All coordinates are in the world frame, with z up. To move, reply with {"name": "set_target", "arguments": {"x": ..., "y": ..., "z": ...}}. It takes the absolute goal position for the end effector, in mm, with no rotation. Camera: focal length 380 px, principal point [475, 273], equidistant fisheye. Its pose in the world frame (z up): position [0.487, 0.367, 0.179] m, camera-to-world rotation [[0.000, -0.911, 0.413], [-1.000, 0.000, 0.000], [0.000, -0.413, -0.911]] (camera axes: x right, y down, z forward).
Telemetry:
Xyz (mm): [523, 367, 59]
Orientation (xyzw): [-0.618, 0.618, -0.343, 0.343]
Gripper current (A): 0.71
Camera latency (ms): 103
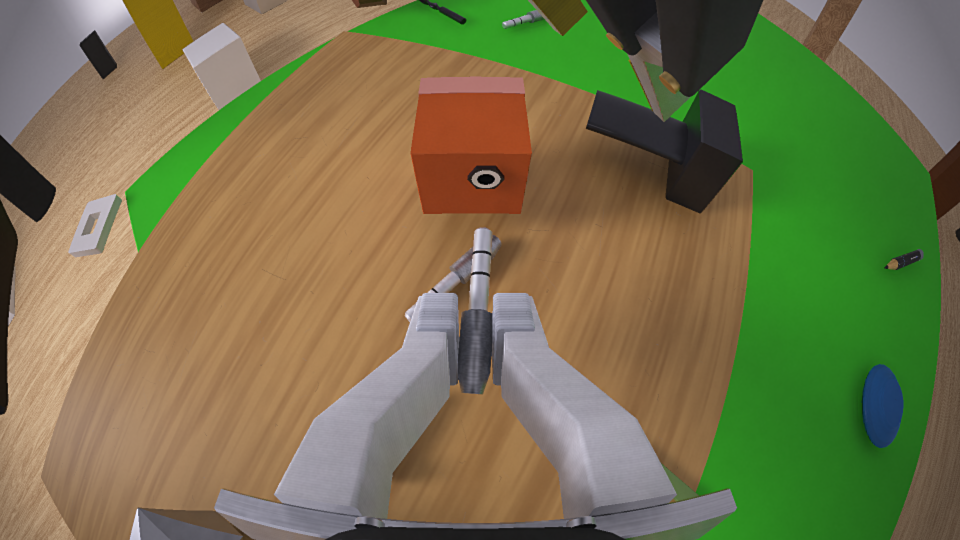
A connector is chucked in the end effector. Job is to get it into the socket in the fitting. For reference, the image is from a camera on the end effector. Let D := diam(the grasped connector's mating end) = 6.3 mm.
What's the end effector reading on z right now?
59
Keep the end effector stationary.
{"name": "set_target", "arguments": {"x": 523, "y": 367, "z": 59}}
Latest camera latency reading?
103 ms
